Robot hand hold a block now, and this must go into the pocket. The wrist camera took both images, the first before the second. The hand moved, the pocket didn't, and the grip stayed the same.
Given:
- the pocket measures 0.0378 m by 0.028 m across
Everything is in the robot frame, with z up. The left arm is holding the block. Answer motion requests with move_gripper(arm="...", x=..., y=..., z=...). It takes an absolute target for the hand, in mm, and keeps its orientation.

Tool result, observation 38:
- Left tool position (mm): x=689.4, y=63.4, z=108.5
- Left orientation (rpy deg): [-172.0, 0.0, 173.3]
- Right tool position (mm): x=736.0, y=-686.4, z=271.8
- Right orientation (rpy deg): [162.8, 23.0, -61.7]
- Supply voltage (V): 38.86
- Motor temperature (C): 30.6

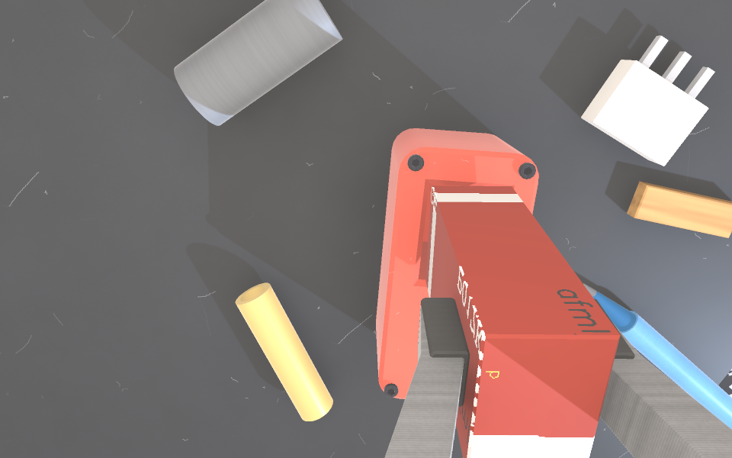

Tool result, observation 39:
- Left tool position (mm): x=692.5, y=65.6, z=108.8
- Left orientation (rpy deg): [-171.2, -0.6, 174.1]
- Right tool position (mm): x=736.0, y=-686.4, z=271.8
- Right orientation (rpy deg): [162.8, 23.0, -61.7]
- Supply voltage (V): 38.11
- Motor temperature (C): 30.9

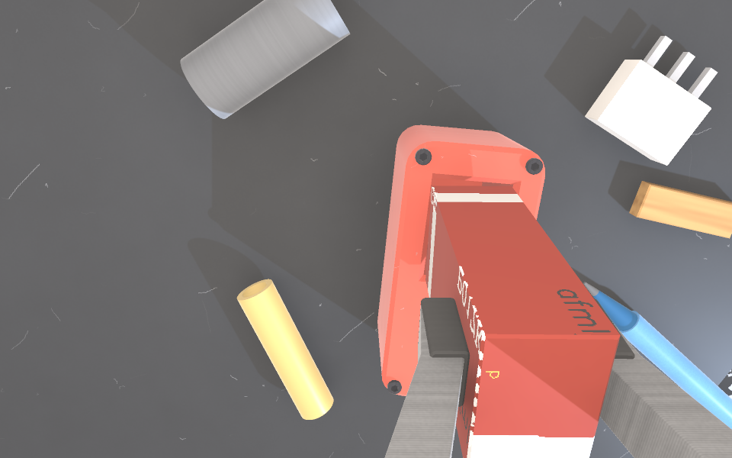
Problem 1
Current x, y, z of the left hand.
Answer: x=692.5, y=65.6, z=108.8
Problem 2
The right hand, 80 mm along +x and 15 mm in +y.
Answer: move_gripper(arm="right", x=816.0, y=-671.4, z=271.8)
